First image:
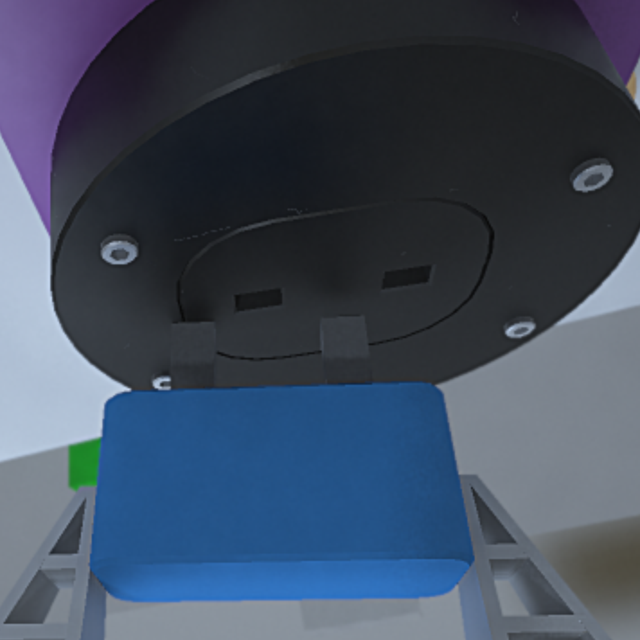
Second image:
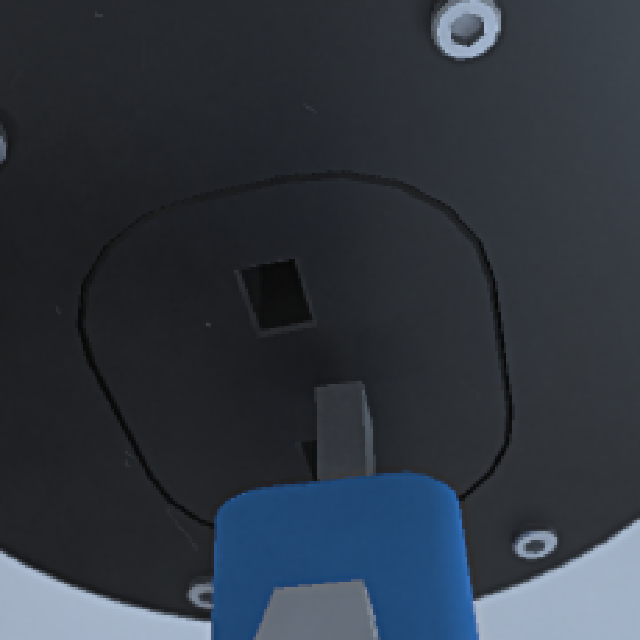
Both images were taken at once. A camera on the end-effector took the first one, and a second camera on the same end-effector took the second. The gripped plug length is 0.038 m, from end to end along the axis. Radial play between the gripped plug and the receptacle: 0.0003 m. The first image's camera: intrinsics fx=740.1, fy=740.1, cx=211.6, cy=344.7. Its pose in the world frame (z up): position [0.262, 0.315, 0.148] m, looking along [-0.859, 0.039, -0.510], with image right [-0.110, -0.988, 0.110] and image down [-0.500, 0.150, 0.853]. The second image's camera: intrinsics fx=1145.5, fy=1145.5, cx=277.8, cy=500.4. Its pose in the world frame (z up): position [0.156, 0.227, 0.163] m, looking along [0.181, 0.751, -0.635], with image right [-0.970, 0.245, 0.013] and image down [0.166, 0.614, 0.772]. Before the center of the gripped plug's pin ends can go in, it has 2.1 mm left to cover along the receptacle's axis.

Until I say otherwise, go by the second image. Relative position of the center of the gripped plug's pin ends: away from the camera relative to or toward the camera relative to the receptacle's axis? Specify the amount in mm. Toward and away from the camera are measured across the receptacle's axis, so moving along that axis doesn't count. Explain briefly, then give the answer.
The second image: leading end at [362, 469], receptacle at [306, 387]
The first image: leading end at [267, 324], receptacle at [332, 290]
Let g be the gap along the axis, d the offset away from the second image's camera, and s the offset to the right in the second image
s ≈ 4.8 mm
In the second image it looks 8.1 mm out along the axis: 0.71 g + 0.71 d - 0.02 s = 8.1
In the first image it looks 2.6 mm out along the axis: 0.84 g - 0.17 d + 0.52 s = 2.6
Solving: g = 2.0 mm, d = 9.5 mm
So: Away, 9.5 mm
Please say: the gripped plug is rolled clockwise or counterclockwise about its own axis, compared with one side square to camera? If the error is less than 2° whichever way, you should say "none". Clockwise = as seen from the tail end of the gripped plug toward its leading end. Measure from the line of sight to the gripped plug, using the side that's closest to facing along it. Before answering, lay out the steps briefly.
Across its leading end, its midline runs from [342, 472] to [383, 467]
Square to the camera, that would run from [342, 470] to [383, 468]
So it's rolled about 7° counterclockwise
So: Counterclockwise
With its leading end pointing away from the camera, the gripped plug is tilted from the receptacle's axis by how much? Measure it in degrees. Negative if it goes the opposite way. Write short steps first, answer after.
If it were straight, the gripped plug would be seen about 49° from end-on
It's seen about 56° from end-on
Its tail end leans 56 - 49 = 7° away from the camera, so its leading end points toward the camera
So: -7
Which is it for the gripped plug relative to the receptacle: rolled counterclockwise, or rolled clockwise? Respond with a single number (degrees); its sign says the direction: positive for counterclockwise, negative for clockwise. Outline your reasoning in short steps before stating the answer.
Across its leading end, its midline runs from [342, 472] to [383, 467]
Matched to the receptacle, that would run from [342, 472] to [383, 466]
So it's rolled about 2° clockwise
So: -2
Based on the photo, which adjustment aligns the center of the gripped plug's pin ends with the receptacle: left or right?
Left
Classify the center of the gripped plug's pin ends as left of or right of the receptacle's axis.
Right
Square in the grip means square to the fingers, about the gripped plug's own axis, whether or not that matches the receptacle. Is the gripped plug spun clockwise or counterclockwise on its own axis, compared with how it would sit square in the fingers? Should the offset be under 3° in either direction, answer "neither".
neither
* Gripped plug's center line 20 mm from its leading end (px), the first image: [272, 446]
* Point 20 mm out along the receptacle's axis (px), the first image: [361, 412]
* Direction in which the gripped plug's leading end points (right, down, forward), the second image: [0.00, -0.84, 0.54]
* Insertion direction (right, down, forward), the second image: [-0.01, -0.77, 0.64]
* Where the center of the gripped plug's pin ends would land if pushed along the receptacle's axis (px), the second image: [361, 453]
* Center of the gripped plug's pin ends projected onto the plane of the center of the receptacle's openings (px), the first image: [265, 312]
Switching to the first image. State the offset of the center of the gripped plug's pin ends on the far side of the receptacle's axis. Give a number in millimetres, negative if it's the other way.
2.1
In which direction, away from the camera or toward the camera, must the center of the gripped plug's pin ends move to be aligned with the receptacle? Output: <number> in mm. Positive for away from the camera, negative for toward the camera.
-2.1
